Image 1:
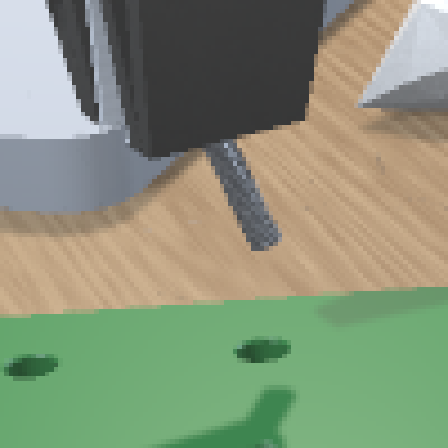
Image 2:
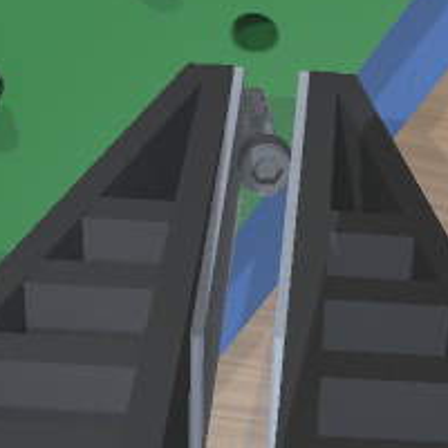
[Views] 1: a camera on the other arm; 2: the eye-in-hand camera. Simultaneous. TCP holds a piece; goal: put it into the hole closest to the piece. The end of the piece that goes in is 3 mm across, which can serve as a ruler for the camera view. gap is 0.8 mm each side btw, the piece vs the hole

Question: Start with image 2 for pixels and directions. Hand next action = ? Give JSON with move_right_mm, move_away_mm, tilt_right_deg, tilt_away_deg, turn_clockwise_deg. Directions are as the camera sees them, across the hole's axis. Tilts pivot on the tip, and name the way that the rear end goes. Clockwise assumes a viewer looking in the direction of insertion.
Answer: {"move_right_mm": -0.8, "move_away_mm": -1.6, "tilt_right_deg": -6, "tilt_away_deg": 18, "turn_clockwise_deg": 0}
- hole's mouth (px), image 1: (262, 349)
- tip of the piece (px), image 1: (267, 243)
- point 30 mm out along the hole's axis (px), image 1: (232, 19)
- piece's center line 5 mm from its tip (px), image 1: (243, 193)
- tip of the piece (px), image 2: (252, 101)
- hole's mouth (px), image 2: (254, 33)
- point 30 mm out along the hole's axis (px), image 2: (224, 226)
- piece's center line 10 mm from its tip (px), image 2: (259, 135)
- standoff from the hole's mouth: 0.9 cm
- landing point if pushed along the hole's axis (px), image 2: (259, 47)
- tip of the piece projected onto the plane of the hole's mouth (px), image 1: (275, 342)
